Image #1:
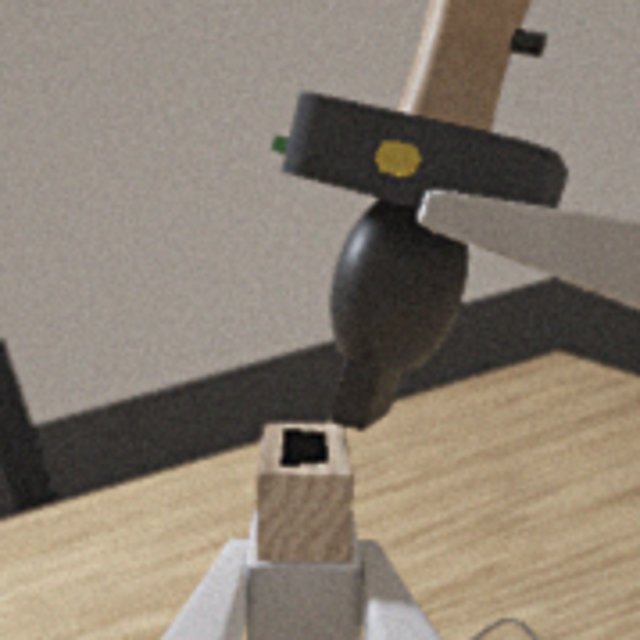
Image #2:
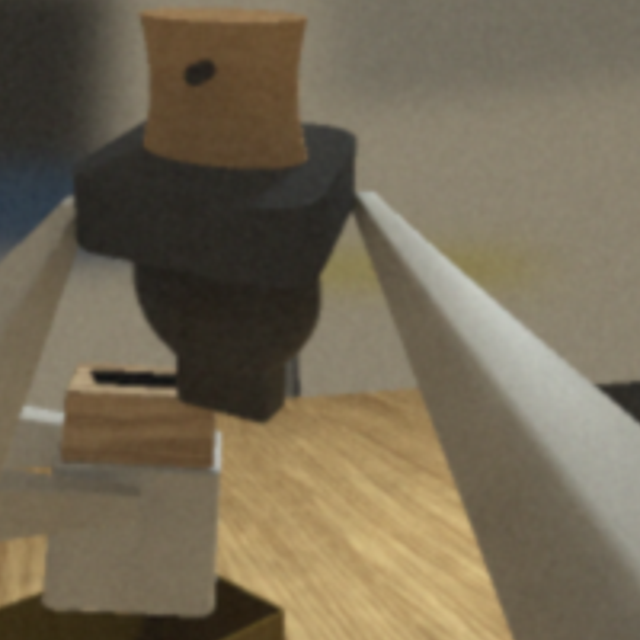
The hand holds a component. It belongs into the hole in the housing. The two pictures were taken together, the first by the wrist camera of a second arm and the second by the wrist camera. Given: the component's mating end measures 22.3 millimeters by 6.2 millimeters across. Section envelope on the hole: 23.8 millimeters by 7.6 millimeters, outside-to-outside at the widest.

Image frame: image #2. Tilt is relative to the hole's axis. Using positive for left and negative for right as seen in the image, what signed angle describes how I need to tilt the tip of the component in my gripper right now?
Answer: 4°
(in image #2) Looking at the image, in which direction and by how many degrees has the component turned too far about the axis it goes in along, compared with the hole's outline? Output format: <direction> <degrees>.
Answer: clockwise 22
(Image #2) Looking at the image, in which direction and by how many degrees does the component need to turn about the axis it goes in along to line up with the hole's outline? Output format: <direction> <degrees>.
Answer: counterclockwise 22
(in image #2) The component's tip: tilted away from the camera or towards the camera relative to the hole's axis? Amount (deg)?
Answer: 14 degrees away
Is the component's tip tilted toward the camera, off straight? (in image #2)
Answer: No.
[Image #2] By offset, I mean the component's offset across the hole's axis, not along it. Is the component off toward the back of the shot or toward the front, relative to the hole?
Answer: Toward the front
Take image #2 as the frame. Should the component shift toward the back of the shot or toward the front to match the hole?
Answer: Toward the back
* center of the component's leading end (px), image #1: [362, 416]
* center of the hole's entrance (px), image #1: [304, 446]
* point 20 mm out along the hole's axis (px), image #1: [305, 323]
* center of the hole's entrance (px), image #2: [144, 379]
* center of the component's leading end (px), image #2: [226, 403]
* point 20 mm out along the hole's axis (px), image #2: [151, 281]
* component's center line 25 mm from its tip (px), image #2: [224, 283]
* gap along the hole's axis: 1.0 mm
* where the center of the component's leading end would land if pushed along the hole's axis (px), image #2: [225, 408]
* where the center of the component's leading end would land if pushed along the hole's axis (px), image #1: [362, 422]
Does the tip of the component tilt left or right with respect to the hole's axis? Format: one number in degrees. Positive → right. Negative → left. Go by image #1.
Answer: -14
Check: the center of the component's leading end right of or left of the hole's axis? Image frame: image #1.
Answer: right
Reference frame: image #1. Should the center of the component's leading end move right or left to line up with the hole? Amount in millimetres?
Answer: 10.0 mm left
